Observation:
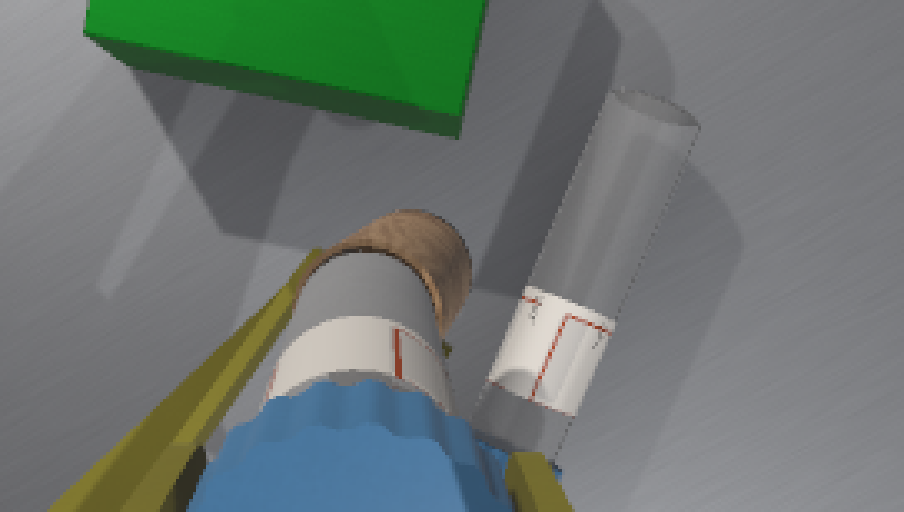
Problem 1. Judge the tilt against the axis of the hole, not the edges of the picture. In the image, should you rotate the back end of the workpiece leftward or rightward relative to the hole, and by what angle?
Leftward, 11°
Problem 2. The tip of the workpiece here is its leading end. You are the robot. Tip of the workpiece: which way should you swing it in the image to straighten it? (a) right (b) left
a
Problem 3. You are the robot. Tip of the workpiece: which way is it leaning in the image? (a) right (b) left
b
